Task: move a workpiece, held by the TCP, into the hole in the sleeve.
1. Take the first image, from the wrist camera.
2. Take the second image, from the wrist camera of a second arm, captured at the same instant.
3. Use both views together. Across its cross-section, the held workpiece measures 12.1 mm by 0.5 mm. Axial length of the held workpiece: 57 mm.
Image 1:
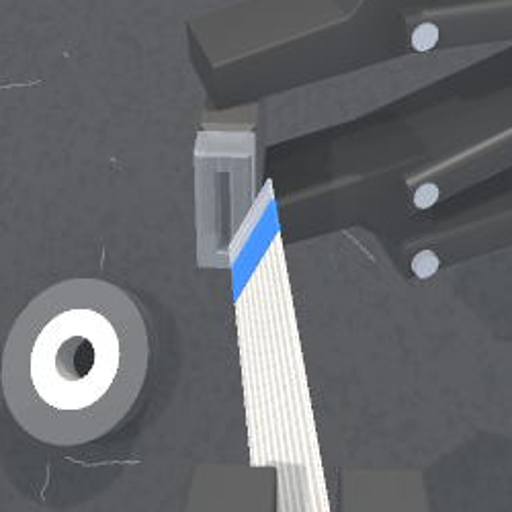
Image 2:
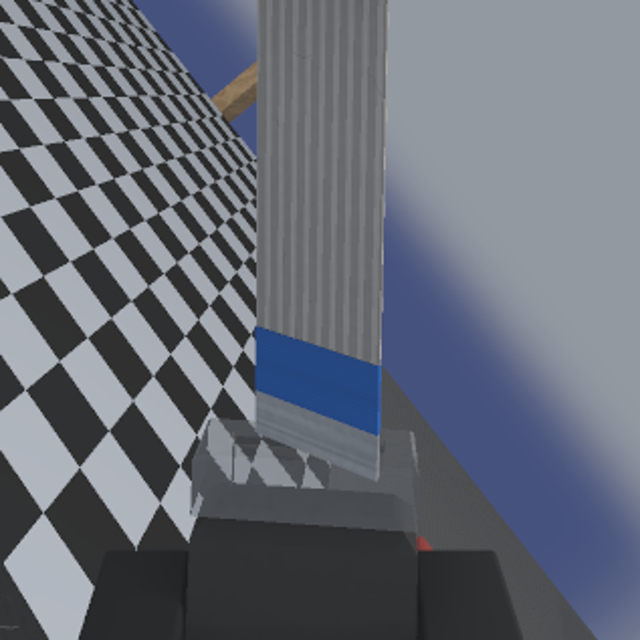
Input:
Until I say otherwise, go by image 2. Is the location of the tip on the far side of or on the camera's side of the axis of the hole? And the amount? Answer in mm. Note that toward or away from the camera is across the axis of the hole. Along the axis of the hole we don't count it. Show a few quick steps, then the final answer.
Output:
Image 2: tip at (314, 454), hole at (307, 441)
Image 1: tip at (249, 213), hole at (223, 213)
Let g be the gap along the axis, d the offset away from image 2's camera, and s the offset to the right in image 2
s ≈ 0.6 mm
In image 2 it looks -0.9 mm out along the axis: 0.91 g + 0.41 d = -0.9
In image 1 it looks 3.5 mm across the axis (right is positive): -0.98 d - 0.19 s = 3.5
Solving: g = 0.7 mm, d = -3.7 mm
=> camera's side, 3.7 mm
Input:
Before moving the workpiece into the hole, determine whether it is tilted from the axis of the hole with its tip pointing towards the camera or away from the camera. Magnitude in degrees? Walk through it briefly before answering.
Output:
If it were straight, the workpiece would be seen about 65° from end-on
It's seen about 55° from end-on
Its back end leans 65 - 55 = 10° towards the camera, so its tip points away from the camera
=> away, 10°
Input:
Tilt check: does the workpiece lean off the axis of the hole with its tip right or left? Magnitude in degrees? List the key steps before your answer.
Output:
Tip at (314, 454)
30 mm back along its center line: (318, 114)
If it were straight, that would be at (324, 103)
The difference has a component of 5.4 px left
At about 11.67 px/mm, that's 5.4 / 11.67 = 0.5 mm
Its back end leans asin(0.5 / 30) = 1° that way, so its tip points right
=> right, 1°
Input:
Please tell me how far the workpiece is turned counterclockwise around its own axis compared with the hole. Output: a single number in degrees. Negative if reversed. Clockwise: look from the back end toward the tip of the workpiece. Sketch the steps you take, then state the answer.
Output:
Across its tip, its midline runs from (256, 430) to (377, 479)
Matched to the hole, that would run from (245, 450) to (384, 458)
So it's rolled about 27° clockwise
=> -27
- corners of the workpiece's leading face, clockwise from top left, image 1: (267, 178), (270, 179), (231, 246), (228, 245)
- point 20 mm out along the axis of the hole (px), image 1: (204, 333)
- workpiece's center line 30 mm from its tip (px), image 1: (277, 412)
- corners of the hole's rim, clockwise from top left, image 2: (235, 432), (382, 442), (382, 451), (232, 441)
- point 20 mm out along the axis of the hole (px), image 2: (314, 216)
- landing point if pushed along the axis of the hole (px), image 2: (314, 462)
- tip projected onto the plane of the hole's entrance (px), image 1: (249, 209)
